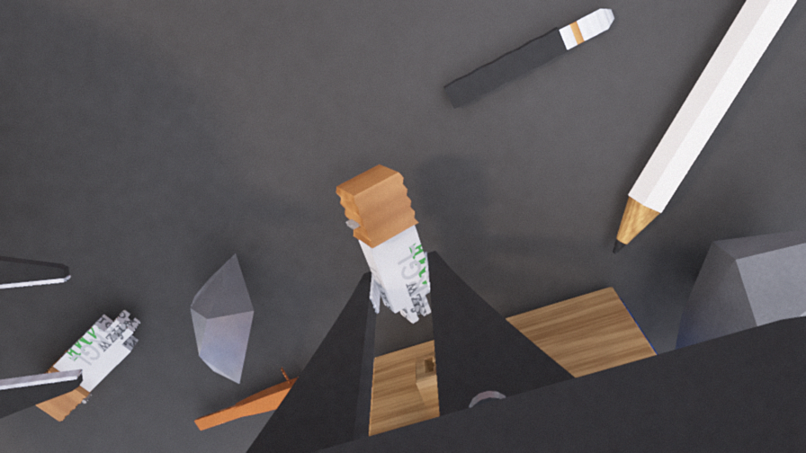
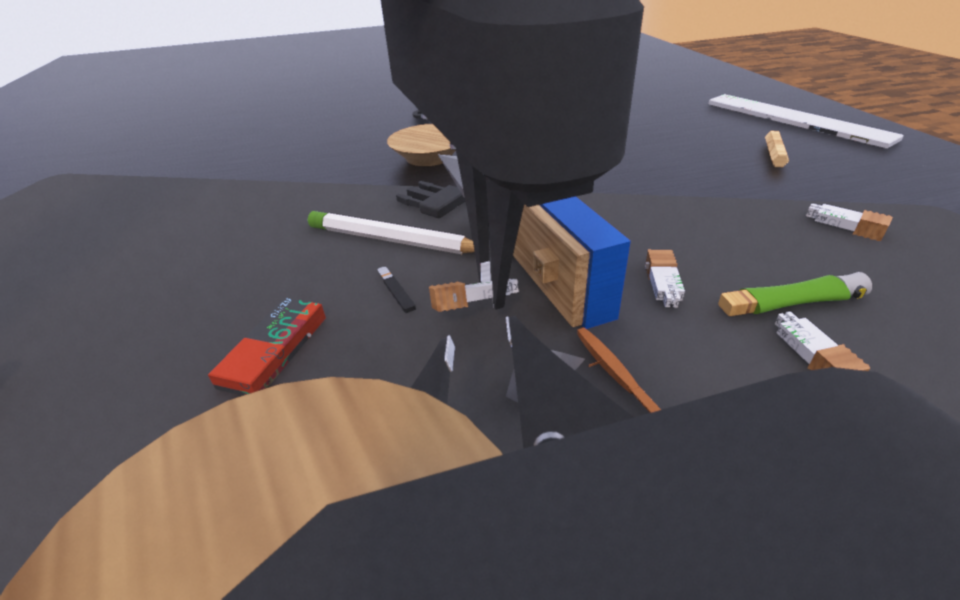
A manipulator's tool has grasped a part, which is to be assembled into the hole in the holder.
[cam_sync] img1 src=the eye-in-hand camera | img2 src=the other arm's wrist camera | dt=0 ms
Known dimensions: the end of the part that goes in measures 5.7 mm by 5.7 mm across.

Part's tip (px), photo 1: (416, 313)
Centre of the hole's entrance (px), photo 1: (435, 362)
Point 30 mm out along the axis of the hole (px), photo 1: (395, 262)
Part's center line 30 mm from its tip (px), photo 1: (379, 213)
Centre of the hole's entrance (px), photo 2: (537, 267)
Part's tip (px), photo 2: (515, 285)
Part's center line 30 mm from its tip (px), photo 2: (453, 295)
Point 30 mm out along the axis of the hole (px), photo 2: (477, 283)
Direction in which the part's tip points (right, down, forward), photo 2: [0.95, -0.16, 0.28]
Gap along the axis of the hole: 1.18 cm
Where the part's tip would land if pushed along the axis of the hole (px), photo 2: (538, 279)
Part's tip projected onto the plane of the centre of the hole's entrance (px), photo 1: (430, 350)
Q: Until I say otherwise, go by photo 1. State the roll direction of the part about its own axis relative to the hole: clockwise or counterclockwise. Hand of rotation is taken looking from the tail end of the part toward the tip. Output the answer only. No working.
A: Counterclockwise
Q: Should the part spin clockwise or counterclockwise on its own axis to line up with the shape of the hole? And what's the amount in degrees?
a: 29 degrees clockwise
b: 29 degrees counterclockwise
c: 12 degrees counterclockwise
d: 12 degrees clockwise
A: a
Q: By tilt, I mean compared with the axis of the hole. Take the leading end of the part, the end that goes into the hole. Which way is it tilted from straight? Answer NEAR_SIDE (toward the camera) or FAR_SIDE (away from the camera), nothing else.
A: FAR_SIDE
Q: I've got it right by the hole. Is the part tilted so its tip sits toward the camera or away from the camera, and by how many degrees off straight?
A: Tip away from the camera, 5°
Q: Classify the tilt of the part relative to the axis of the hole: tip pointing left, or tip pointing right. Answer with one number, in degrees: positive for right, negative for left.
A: -1
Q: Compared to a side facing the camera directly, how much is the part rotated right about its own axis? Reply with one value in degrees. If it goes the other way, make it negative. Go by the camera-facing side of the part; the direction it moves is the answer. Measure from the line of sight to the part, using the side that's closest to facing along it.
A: +20
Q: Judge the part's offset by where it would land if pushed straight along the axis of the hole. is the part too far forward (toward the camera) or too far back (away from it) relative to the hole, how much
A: too far back, 5.9 mm
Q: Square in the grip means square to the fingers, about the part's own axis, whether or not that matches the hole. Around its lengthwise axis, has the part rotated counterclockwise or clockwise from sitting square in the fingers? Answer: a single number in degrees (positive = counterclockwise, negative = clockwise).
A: +29
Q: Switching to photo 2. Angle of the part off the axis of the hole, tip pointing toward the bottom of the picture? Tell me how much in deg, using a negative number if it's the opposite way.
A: +5
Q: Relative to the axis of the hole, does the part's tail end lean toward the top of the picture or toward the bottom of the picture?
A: Up
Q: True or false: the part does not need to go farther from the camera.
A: True
